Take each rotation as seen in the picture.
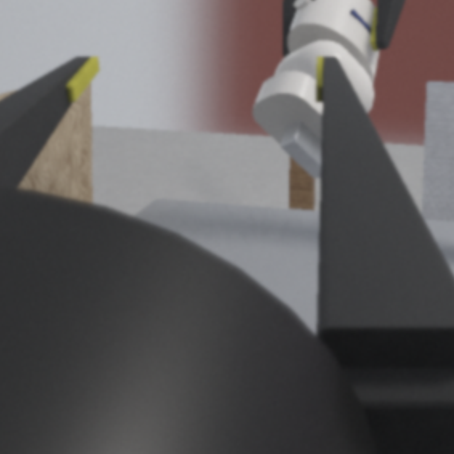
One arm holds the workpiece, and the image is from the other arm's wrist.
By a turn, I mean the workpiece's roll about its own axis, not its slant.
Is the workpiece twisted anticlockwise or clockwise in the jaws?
Anticlockwise
